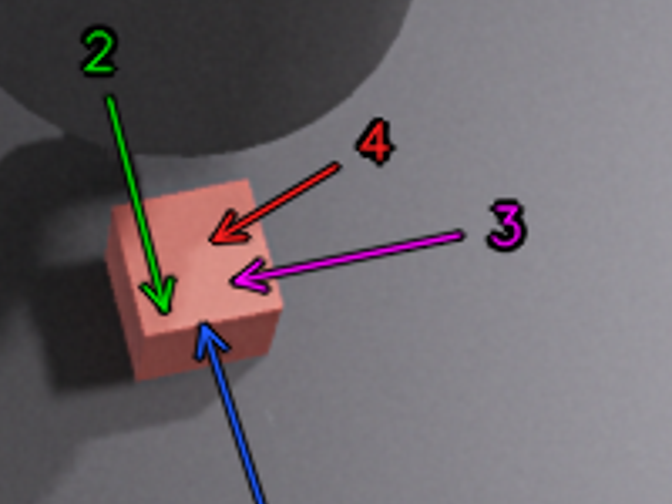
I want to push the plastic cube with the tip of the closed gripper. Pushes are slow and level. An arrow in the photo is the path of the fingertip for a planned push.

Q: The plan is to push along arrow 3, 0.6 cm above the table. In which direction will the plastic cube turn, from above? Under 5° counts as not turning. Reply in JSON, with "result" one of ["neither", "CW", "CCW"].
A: {"result": "neither"}
